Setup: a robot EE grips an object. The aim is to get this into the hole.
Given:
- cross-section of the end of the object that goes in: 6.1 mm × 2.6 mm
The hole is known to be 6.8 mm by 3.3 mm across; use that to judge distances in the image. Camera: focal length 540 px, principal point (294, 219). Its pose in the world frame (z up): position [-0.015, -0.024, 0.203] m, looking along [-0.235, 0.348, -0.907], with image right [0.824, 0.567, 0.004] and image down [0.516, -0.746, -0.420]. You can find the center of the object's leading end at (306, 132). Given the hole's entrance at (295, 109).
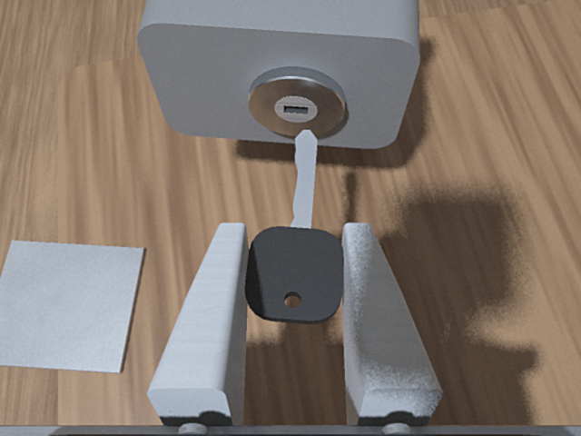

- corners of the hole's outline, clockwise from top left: (283, 105), (308, 107), (307, 114), (283, 112)
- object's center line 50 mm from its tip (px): (291, 311)
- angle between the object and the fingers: 16 degrees
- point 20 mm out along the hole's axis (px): (289, 171)
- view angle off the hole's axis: 54 degrees
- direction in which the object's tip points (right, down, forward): [0.08, -0.90, 0.42]
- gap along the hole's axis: 8.4 mm
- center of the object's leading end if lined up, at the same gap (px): (293, 134)
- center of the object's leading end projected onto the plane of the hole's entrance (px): (308, 107)
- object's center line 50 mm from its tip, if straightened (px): (291, 311)

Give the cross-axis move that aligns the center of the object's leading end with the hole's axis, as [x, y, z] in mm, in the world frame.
[-3.1, -1.8, -1.4]

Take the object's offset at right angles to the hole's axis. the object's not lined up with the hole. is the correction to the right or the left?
to the left

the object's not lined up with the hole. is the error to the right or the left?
to the right

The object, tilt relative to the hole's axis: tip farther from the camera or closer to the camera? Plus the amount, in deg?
0 degrees

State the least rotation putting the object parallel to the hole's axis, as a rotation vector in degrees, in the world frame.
[0, 0, 0]

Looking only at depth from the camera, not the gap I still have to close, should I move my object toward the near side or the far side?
Toward the far side.

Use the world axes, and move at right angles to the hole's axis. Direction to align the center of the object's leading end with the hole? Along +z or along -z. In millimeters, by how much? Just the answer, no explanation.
-z, 1.4 mm

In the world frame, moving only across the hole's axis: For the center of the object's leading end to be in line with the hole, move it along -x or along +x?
-x
